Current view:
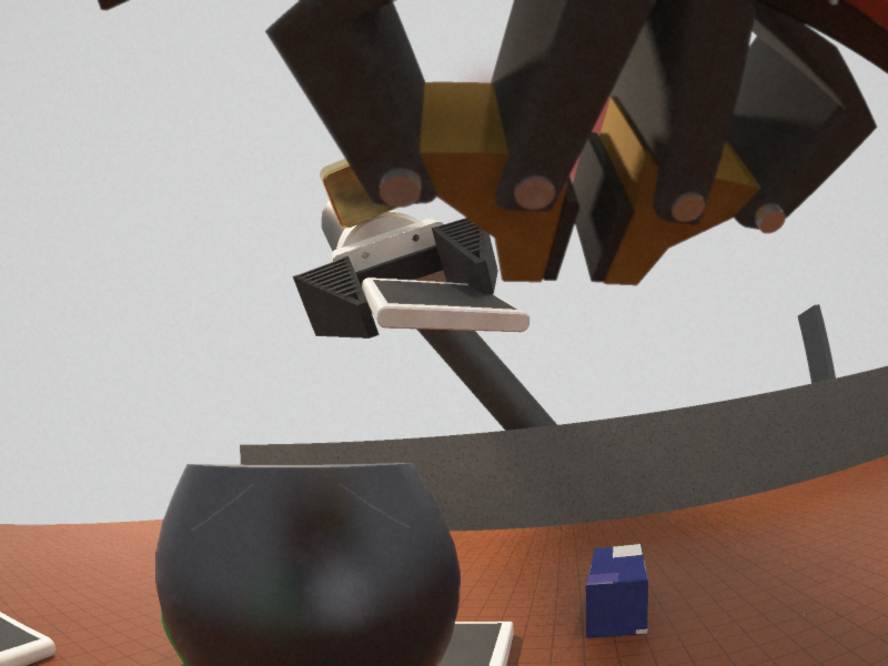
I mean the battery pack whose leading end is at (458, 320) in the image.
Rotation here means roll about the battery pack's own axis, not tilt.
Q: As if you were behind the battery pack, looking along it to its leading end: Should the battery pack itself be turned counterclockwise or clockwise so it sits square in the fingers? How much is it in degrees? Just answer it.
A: Clockwise, 23 deg
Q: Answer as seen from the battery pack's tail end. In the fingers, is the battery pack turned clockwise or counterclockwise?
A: Counterclockwise
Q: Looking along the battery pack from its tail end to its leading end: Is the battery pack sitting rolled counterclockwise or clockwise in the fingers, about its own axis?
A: Counterclockwise
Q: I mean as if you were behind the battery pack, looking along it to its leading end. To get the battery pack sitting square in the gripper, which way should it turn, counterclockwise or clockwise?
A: Clockwise
